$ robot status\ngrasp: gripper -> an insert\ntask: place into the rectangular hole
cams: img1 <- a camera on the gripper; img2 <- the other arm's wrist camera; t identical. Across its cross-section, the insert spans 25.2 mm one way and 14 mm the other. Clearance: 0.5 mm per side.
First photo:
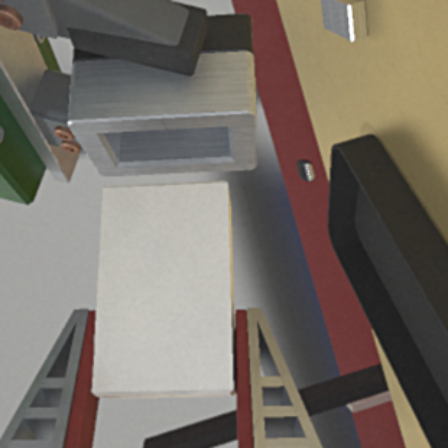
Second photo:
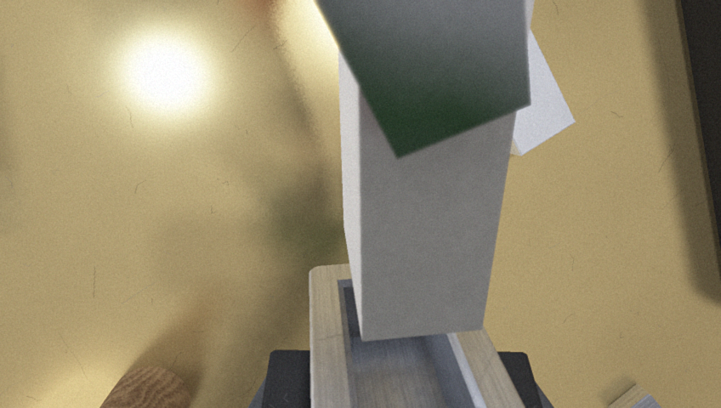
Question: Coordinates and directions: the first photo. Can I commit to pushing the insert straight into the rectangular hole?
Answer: Yes. It's lined up and straight, so slide it straight in.
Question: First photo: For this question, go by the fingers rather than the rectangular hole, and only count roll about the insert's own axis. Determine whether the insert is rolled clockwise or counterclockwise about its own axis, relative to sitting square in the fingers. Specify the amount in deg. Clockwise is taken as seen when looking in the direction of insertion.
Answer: Counterclockwise, 4 degrees
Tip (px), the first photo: (170,195)
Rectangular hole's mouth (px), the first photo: (169,148)
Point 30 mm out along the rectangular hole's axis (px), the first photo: (168,282)
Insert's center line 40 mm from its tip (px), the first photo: (168,391)
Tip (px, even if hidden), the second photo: (401,273)
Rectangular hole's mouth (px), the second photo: (399,332)
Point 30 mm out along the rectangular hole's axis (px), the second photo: (406,146)
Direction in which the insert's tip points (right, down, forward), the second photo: [0.01, 0.88, 0.47]
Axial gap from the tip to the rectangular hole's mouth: 11.1 mm
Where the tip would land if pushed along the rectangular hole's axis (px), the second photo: (398,332)
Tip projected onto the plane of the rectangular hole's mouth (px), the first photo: (170,148)
